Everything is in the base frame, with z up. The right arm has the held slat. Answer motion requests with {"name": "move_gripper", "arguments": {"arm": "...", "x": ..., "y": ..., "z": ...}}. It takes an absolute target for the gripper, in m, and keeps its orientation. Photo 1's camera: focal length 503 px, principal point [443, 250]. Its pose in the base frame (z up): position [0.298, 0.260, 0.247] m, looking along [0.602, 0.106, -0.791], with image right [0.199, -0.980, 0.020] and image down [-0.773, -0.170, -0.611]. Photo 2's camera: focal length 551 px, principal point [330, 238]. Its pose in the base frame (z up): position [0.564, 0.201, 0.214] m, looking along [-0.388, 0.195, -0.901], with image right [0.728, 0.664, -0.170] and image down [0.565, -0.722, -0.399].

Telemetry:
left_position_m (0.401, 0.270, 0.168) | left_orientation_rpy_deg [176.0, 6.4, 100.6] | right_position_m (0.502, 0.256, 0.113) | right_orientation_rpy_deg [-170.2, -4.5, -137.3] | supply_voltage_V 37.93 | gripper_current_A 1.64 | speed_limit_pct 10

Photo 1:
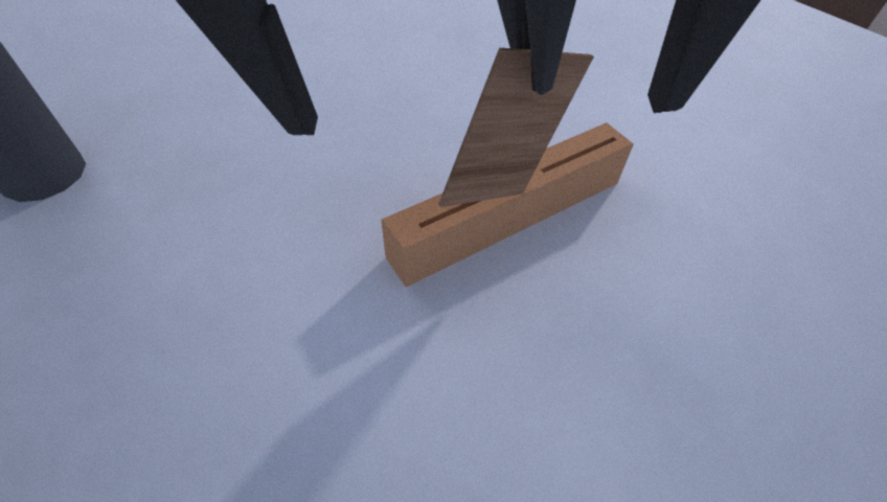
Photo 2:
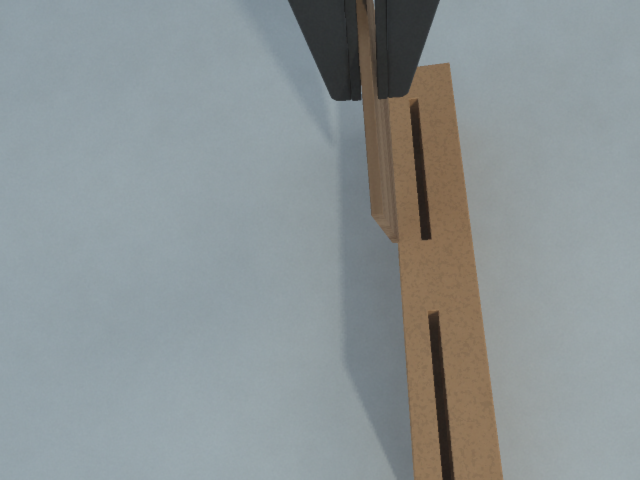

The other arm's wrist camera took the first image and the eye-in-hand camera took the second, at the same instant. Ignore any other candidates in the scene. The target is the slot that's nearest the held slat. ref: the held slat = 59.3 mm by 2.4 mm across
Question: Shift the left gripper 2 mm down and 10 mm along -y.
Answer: {"name": "move_gripper", "arguments": {"arm": "left", "x": 0.401, "y": 0.260, "z": 0.166}}
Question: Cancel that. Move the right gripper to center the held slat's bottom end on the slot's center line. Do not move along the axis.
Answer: {"name": "move_gripper", "arguments": {"arm": "right", "x": 0.507, "y": 0.266, "z": 0.113}}
